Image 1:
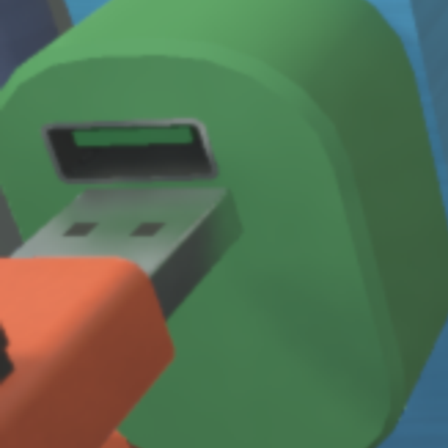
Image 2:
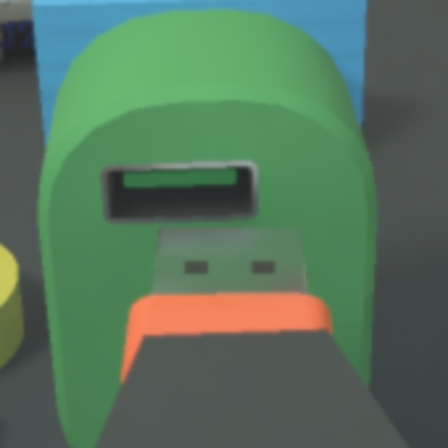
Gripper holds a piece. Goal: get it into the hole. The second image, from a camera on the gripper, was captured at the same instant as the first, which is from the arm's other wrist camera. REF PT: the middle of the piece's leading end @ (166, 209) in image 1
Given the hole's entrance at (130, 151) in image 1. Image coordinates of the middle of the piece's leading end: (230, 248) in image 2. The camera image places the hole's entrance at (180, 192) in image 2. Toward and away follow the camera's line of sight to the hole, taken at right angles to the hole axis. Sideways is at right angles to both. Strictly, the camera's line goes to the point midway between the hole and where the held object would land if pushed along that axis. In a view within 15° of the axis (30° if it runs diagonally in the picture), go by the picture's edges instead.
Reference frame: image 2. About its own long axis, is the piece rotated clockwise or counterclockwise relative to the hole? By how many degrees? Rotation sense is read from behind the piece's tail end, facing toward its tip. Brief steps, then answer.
Across its tip, its midline runs from (159, 248) to (301, 248)
Matched to the hole, that would run from (159, 248) to (301, 248)
So it's rolled about 0°
Answer: 0°

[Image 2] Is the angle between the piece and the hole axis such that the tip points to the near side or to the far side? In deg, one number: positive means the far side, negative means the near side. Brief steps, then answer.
If it were straight, the piece would be seen about 36° from end-on
It's seen about 36° from end-on
Its tail end leans 36 - 36 = 0°
Answer: 0

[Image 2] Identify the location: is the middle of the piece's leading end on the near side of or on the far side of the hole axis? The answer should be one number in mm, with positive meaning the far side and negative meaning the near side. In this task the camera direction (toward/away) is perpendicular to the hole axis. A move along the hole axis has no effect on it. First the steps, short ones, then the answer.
Image 2: tip at (230, 248), hole at (180, 192)
Image 1: tip at (166, 209), hole at (130, 151)
Let g be the gap along the axis, d the offset away from image 2's camera, and s the offset to the right in image 2
s ≈ 4.0 mm
In image 2 it looks 4.7 mm out along the axis: 0.54 g + 0.84 d - 0.03 s = 4.7
In image 1 it looks 5.1 mm across the axis (down is positive): 0.78 d + 0.62 s = 5.1
Solving: g = 3.7 mm, d = 3.4 mm
Answer: 3.4
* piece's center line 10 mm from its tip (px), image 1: (86, 290)
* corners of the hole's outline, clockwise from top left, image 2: (106, 170), (252, 165), (252, 214), (109, 219)
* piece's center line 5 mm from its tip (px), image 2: (230, 285)
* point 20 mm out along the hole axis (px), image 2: (182, 349)
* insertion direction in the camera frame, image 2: [-0.01, -0.41, 0.91]
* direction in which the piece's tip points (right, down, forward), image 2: [0.04, -0.41, 0.91]
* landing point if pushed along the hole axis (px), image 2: (228, 223)
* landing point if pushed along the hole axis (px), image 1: (190, 183)

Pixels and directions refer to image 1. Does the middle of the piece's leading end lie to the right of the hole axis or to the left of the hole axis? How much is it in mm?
5.2 mm right

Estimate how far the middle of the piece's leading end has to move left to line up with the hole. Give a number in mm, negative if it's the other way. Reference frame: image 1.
5.2

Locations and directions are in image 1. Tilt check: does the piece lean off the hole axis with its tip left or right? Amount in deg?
2° right
